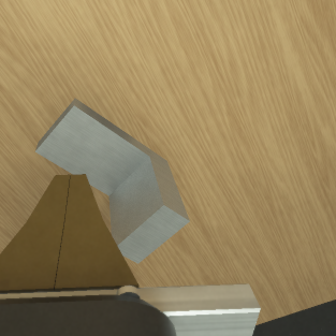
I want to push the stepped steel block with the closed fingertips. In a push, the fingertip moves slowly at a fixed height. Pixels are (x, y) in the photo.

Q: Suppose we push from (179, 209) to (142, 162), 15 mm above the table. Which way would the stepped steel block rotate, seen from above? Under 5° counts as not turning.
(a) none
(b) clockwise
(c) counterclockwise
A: c
